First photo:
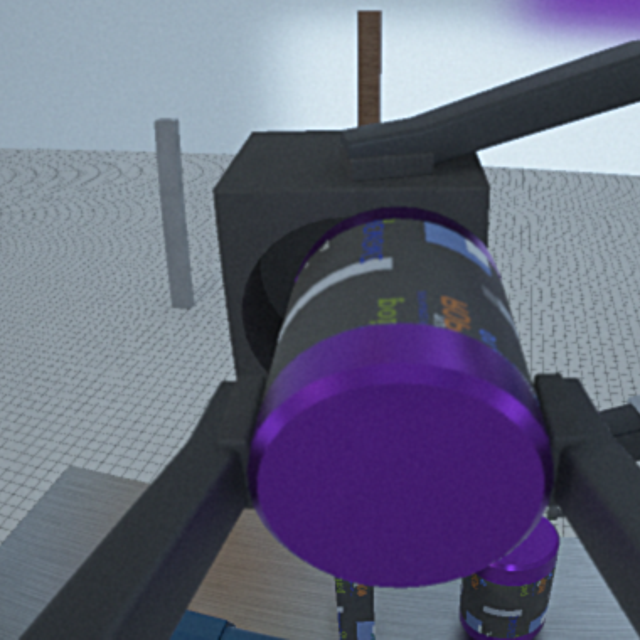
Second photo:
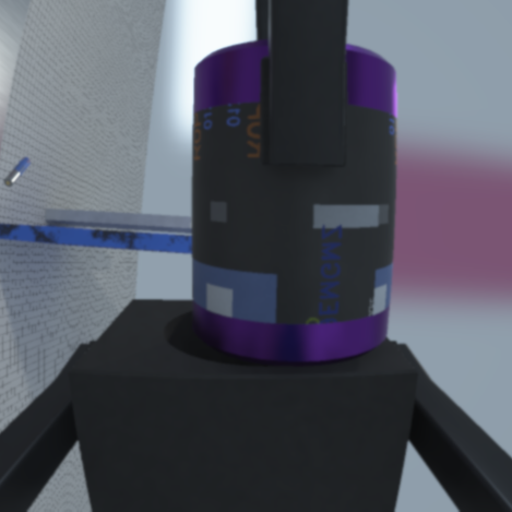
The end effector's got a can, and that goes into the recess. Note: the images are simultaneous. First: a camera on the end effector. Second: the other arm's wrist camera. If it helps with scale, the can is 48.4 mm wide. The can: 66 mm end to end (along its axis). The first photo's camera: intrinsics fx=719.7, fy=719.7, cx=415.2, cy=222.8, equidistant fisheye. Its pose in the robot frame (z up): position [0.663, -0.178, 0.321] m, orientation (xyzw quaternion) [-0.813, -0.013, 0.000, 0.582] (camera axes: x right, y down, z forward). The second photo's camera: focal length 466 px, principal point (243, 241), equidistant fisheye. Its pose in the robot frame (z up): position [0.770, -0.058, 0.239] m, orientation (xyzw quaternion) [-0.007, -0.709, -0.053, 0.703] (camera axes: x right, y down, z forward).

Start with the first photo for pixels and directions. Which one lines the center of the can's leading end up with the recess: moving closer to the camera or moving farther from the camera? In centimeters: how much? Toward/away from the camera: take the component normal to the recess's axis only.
0.7 cm farther
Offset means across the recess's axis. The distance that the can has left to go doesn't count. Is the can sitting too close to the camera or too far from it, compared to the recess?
Too close
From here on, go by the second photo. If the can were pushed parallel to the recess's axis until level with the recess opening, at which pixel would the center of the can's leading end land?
(289, 341)
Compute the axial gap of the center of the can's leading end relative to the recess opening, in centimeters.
0.2
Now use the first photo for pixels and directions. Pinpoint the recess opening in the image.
(352, 320)
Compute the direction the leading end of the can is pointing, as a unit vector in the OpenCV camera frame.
[-0.03, -0.37, 0.93]
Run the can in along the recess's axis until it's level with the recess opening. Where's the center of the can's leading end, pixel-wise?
(398, 295)
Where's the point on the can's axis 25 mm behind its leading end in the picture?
(399, 359)
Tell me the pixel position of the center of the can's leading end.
(398, 300)
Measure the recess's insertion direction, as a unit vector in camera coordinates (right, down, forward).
[-0.03, -0.38, 0.92]
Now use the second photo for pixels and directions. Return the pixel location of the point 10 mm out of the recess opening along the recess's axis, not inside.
(261, 292)
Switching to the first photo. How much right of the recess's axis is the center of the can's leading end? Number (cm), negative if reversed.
1.1
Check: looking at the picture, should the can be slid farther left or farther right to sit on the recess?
Farther left
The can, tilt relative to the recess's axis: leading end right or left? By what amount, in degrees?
0°
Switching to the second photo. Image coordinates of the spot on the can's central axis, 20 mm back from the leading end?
(292, 253)
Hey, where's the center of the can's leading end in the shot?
(290, 332)
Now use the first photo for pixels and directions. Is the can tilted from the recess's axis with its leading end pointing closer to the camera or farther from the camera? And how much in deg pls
1° farther
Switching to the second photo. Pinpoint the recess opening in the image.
(261, 328)
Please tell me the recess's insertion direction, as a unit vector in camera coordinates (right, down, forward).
[0.00, 0.99, 0.14]
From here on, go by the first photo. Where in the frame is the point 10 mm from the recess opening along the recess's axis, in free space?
(350, 342)
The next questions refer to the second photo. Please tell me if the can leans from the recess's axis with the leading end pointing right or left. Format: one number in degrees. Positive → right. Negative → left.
-1
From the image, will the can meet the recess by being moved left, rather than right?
Yes
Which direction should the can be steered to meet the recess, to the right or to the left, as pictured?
It should be steered to the left.
